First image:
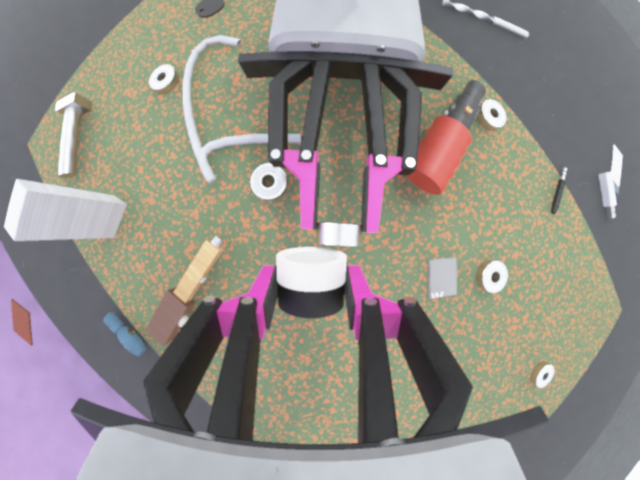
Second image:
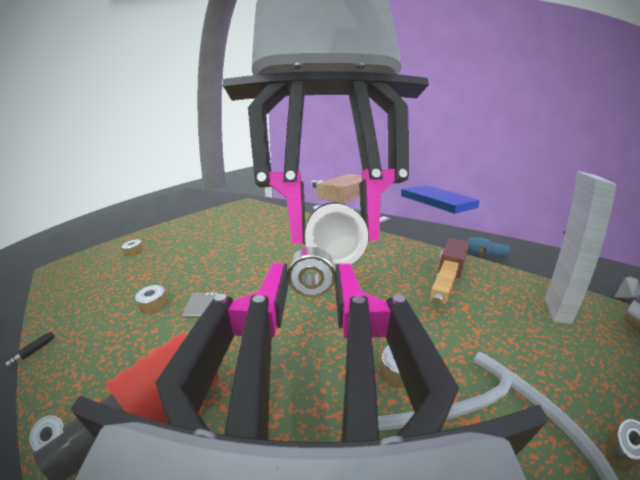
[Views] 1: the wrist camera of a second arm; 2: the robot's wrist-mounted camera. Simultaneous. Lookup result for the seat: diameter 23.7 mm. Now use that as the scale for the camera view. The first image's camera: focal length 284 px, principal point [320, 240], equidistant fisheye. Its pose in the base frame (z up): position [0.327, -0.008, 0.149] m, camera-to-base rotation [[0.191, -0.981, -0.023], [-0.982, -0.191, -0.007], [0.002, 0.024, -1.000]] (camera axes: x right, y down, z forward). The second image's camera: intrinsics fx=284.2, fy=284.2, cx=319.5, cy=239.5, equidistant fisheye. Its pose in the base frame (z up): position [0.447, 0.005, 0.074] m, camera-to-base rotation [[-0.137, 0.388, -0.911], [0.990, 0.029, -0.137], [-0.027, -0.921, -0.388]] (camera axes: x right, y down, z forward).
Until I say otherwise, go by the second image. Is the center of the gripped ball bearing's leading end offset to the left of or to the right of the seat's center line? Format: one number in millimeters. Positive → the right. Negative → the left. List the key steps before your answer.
Leading end at [311, 267], seat at [336, 237]
Gap along the axis ≈ 2.2 mm
Pushed straight in, it lands at [311, 266]
Its miss has a component of 24.9 px to the left
Scale that way ≈ 1.98 px/mm
Offset = 24.9 / 1.98 = 12.6 mm
So: -12.6
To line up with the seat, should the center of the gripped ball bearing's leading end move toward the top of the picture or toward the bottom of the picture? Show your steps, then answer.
Leading end at [311, 267], seat at [336, 237]
Gap along the axis ≈ 2.2 mm
Pushed straight in, it lands at [311, 266]
Its miss has a component of 28.7 px toward the bottom of the picture
Scale that way ≈ 1.92 px/mm
Offset = 28.7 / 1.92 = 14.9 mm
So: Up
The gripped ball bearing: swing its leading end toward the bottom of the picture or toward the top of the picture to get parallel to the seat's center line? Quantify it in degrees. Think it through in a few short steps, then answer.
Leading end at [311, 267]
10 mm back along its center line: [311, 277]
If it were straight, that would be at [311, 274]
The difference has a component of 3.5 px toward the bottom of the picture
At about 2.01 px/mm, that's 3.5 / 2.01 = 1.7 mm
Its tail end leans asin(1.7 / 10) = 10° that way, so its leading end points toward the top of the picture
So: 10° down
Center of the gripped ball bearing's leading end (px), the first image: [338, 244]
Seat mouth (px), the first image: [311, 255]
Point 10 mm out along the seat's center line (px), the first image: [311, 233]
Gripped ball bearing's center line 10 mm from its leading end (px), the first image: [339, 224]
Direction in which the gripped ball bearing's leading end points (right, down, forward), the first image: [-0.06, 1.00, 0.04]
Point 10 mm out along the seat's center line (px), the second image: [338, 241]
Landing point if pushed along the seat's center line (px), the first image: [338, 248]
